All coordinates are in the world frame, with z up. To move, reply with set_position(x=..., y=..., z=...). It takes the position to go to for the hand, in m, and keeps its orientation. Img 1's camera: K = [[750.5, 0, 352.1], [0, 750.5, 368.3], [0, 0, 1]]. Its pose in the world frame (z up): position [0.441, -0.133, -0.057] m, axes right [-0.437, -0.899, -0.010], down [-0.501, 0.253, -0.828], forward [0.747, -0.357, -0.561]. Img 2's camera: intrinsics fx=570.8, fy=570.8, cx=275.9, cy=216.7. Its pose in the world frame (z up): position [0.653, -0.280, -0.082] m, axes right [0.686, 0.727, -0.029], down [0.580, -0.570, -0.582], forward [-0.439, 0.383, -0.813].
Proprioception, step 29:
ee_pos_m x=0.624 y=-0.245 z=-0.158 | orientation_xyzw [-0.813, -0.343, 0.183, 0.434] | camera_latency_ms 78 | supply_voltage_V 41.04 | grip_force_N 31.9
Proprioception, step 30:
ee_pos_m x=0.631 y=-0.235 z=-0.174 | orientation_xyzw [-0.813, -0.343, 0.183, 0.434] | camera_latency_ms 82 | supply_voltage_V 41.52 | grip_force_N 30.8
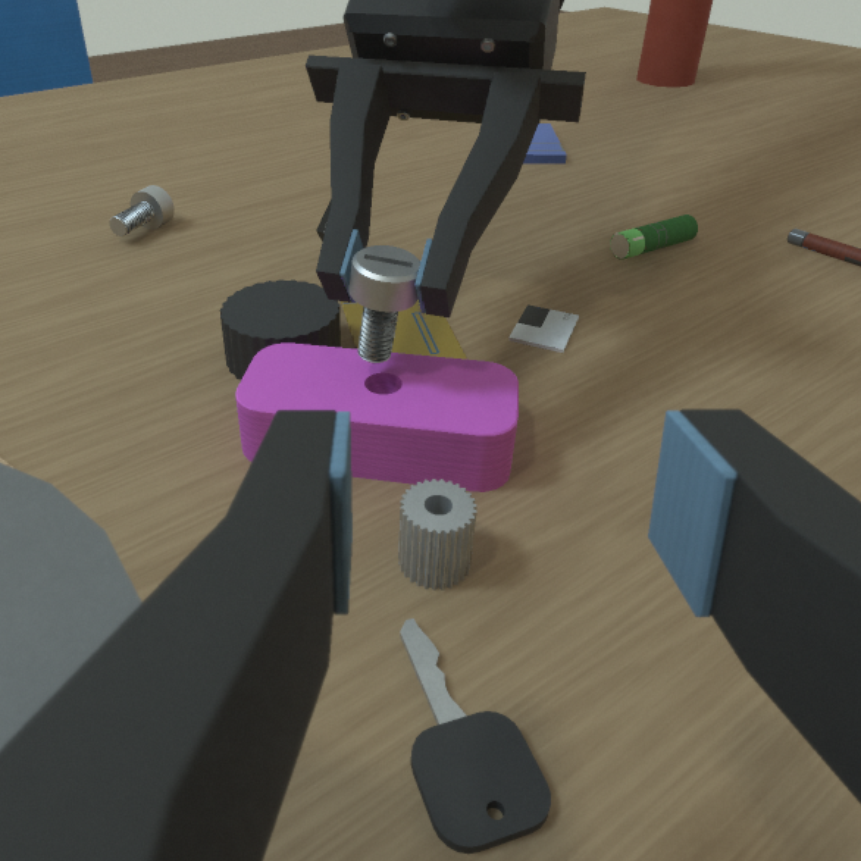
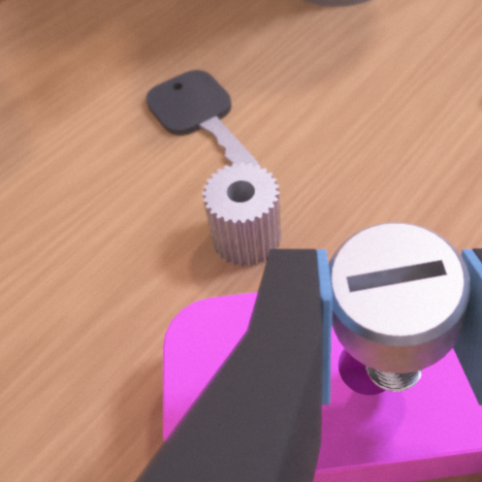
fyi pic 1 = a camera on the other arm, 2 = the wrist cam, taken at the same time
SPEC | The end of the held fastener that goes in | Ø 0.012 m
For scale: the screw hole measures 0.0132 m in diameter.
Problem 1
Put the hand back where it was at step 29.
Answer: set_position(x=0.624, y=-0.245, z=-0.158)
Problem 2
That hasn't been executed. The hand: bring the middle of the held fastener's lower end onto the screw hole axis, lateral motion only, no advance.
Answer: set_position(x=0.626, y=-0.236, z=-0.174)
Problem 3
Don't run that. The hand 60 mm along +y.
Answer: set_position(x=0.631, y=-0.175, z=-0.174)
